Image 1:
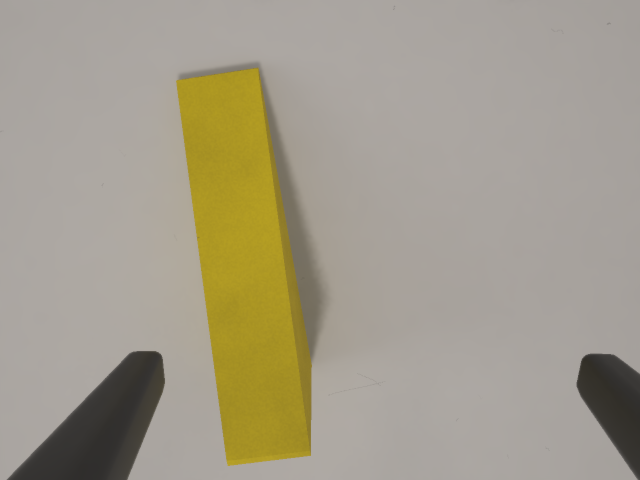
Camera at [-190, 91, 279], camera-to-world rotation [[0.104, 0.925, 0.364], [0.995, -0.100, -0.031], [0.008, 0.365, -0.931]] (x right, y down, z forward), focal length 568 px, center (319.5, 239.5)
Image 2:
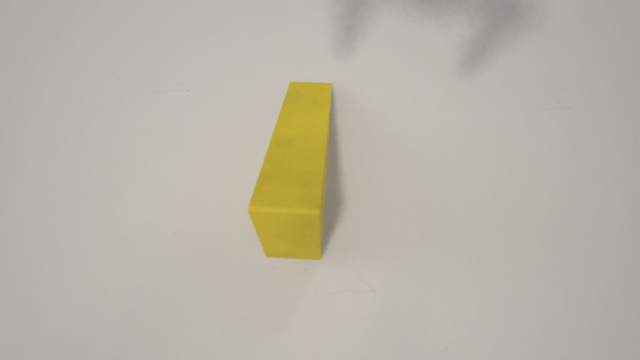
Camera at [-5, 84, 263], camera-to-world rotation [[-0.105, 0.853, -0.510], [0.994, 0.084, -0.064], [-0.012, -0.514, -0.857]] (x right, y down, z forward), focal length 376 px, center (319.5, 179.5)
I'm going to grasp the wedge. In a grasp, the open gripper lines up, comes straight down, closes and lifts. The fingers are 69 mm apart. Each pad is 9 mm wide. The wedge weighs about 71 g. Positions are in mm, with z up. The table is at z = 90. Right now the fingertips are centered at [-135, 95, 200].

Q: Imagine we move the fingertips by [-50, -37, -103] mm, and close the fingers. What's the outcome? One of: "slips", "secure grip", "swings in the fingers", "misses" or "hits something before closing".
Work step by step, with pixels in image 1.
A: Open fingertips: [94, 46] and [321, 49]
Their height above the table: 7 mm
Way in: clear.
Between the pads: nothing. They close 11 mm to the side of it.
Answer: misses

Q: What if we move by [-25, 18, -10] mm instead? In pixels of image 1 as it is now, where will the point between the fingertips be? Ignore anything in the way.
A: [465, 197]

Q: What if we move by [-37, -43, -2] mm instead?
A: [63, 182]

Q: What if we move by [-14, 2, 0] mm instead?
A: [380, 292]

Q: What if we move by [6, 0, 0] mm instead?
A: [374, 402]

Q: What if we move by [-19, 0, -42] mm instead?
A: [348, 189]
